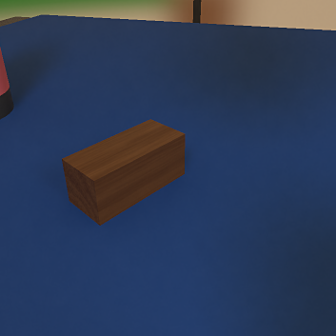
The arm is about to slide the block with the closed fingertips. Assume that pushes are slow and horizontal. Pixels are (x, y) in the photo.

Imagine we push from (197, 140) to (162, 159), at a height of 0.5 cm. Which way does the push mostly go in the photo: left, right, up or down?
left

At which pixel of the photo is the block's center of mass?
(127, 167)

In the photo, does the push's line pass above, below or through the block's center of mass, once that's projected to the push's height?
Through it

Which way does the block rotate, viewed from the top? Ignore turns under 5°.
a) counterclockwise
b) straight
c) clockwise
b
